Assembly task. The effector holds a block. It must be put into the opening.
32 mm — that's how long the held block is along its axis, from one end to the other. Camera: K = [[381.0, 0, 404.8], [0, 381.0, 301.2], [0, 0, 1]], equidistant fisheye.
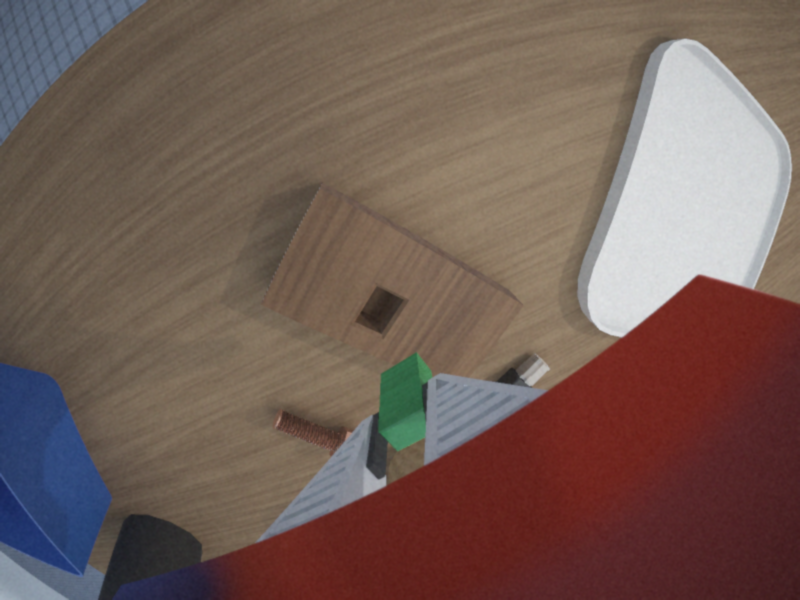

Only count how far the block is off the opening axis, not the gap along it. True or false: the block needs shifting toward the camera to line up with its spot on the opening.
True
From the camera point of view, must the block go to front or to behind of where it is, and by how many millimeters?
To front, 4.4 mm
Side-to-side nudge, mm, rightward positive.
-4.7 mm
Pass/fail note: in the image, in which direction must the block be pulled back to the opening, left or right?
Left
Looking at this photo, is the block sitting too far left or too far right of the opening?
It's sitting too far right.
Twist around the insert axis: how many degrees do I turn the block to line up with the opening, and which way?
24°, counterclockwise
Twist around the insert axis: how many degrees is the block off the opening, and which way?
24°, clockwise
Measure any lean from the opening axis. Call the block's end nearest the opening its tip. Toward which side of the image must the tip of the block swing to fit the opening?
Left
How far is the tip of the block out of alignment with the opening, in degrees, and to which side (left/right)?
6 degrees, right
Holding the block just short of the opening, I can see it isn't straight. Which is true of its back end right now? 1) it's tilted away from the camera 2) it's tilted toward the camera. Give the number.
2
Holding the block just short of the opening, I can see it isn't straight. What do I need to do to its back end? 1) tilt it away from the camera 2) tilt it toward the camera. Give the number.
1
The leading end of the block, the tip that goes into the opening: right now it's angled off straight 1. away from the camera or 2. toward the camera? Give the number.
1
